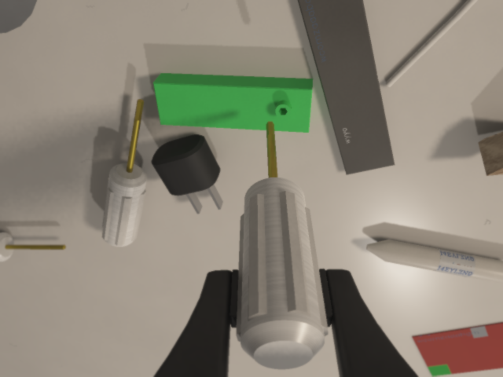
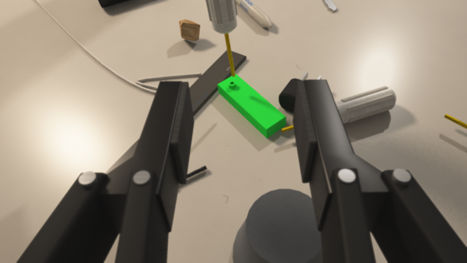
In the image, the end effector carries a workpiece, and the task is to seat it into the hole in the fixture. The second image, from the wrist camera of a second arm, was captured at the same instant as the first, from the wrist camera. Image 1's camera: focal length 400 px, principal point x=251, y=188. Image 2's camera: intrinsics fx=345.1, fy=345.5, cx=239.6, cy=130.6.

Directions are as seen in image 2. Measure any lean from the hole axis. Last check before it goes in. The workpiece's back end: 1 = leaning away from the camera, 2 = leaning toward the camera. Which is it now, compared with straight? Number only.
1

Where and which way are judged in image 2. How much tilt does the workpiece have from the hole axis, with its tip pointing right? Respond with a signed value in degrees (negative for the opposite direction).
1

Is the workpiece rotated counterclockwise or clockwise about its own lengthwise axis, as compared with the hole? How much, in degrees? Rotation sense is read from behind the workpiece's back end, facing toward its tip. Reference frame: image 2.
Can't tell exactly from this view: probably between 9 deg clockwise and 24 deg counterclockwise. I'd look again from closer, or from another side.

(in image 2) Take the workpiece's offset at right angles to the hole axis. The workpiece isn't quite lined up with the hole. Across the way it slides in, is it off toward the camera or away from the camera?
toward

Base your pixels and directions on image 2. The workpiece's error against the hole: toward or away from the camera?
Toward
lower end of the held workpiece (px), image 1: x=270, y=124
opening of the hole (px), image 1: x=283, y=111
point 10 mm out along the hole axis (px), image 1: x=281, y=122
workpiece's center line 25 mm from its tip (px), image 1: x=272, y=161
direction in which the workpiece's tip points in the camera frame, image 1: [0.01, -0.65, 0.76]
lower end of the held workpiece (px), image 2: x=233, y=75
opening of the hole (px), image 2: x=232, y=83
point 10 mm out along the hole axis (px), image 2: x=230, y=74
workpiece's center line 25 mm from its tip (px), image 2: x=229, y=50
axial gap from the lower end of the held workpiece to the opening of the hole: 12 mm
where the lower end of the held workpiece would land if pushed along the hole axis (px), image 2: x=235, y=85
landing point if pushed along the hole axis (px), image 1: x=272, y=110
